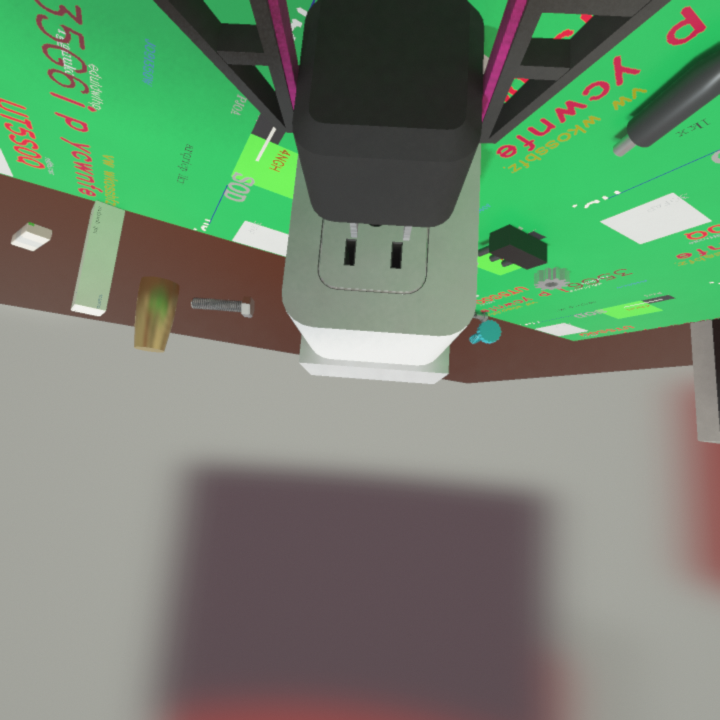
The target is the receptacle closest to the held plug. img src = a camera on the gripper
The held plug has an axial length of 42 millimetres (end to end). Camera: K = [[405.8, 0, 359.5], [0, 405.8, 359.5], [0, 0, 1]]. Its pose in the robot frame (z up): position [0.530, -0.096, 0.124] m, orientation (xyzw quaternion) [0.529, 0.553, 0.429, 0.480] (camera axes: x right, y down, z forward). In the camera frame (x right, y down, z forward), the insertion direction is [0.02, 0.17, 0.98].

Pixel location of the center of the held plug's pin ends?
[382, 208]

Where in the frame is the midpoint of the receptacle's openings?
[374, 236]

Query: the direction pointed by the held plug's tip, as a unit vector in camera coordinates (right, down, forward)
[0.02, 0.18, 0.98]

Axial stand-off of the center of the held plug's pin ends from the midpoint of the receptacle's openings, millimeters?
11 mm

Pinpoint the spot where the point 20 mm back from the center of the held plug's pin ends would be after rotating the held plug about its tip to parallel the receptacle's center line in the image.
[385, 155]

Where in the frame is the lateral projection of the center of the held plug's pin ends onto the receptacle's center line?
[375, 215]

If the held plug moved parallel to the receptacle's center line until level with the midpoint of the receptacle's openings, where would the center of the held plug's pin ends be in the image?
[380, 230]

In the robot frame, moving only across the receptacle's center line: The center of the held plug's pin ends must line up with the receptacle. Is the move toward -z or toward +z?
+z

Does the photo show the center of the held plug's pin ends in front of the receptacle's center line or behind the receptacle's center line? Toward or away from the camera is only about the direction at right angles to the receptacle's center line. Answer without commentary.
Behind

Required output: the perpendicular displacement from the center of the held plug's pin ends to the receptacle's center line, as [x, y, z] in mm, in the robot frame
[0.0, -1.6, 1.8]

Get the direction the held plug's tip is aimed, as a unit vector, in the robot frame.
[1.00, 0.00, 0.01]

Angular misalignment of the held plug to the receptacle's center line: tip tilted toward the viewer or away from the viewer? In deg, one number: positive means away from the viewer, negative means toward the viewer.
0
